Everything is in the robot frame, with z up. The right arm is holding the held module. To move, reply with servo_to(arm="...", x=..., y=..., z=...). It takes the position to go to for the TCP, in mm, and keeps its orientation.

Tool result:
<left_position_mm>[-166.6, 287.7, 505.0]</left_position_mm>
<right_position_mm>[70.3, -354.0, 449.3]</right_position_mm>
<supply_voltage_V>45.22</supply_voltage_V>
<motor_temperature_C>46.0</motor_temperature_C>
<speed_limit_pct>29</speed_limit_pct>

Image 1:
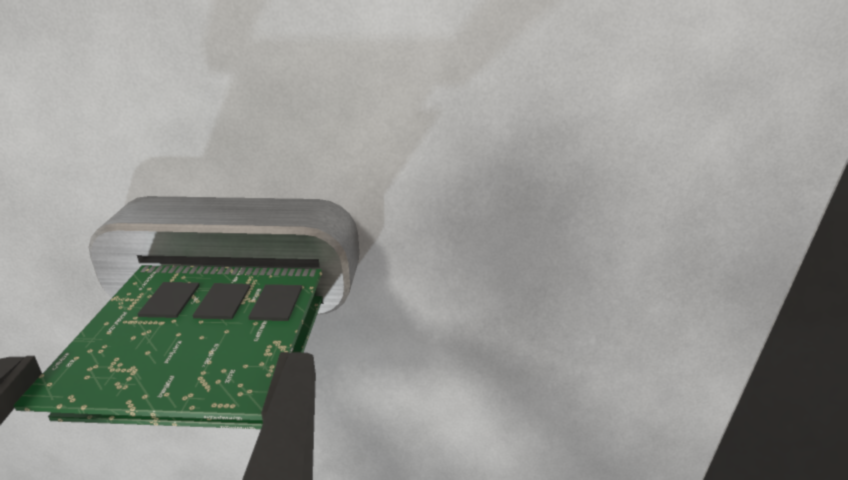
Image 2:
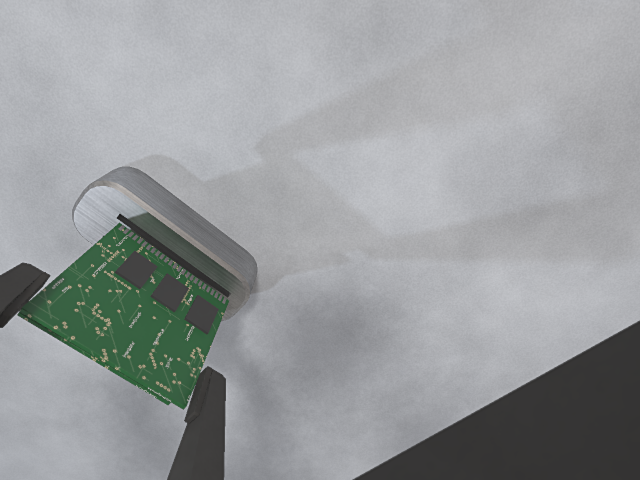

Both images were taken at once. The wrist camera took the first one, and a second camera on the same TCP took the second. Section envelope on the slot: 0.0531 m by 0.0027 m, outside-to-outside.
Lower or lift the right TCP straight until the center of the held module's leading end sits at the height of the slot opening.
servo_to(arm="right", x=70.3, y=-354.0, z=447.4)
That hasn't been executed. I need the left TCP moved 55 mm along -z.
servo_to(arm="left", x=-166.6, y=287.7, z=450.0)
